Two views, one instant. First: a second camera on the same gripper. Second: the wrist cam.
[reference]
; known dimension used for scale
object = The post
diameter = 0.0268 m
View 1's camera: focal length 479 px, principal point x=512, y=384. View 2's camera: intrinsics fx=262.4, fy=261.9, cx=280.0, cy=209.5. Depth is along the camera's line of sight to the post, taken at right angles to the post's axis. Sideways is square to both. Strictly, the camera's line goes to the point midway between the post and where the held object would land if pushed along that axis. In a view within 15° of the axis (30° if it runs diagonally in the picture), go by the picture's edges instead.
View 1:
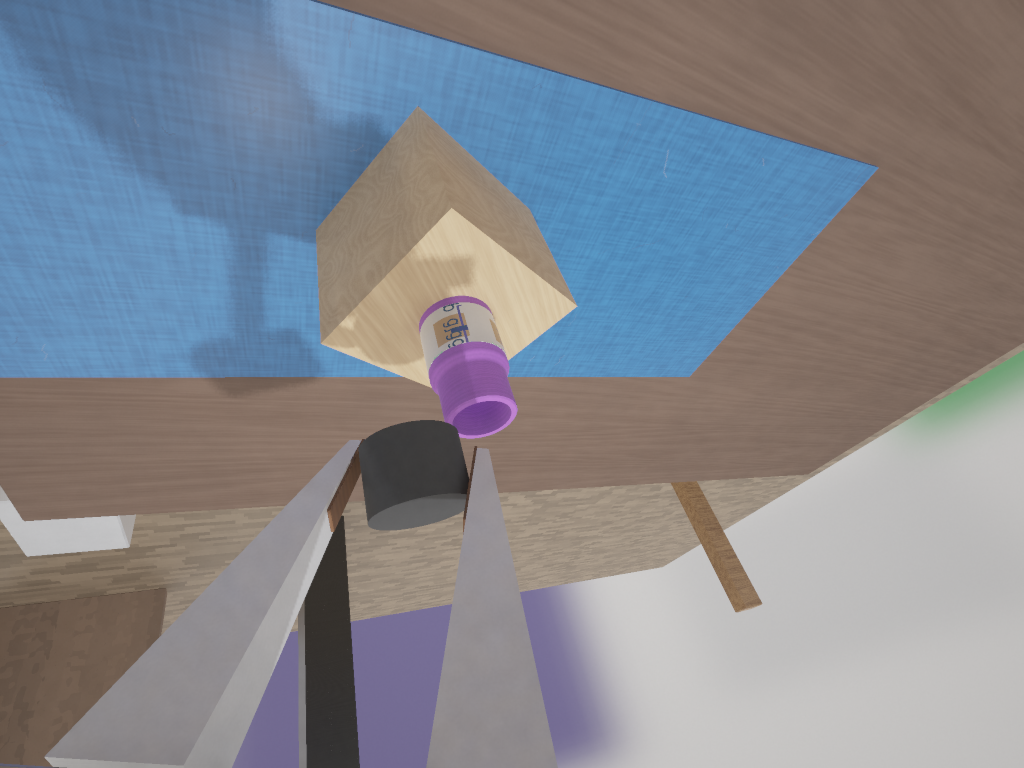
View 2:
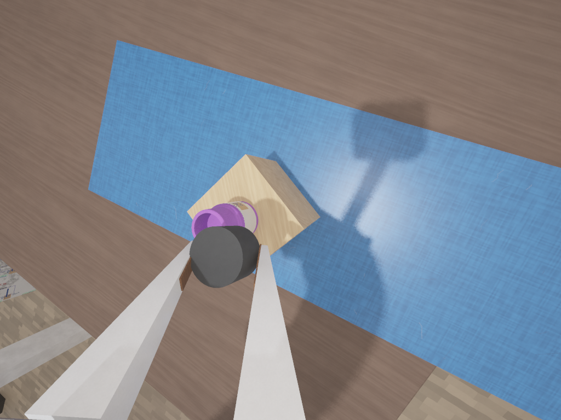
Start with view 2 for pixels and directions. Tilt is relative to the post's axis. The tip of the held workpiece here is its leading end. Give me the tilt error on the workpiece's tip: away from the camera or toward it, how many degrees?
Away from the camera, 3.1°

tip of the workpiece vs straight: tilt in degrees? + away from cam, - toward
+3.1°

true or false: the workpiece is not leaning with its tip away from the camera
false

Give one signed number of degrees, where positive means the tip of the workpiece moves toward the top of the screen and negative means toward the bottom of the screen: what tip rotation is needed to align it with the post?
7.4

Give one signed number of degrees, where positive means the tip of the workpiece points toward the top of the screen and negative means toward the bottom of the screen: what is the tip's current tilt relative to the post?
-7.4

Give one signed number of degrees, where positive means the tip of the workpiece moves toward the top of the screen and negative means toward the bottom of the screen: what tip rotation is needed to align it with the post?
7.4

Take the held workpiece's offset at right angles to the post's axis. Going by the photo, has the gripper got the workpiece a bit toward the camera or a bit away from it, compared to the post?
A bit toward the camera, 19.3 mm.

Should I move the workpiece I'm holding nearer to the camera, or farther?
I should move it farther.

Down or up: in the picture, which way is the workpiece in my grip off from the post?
down
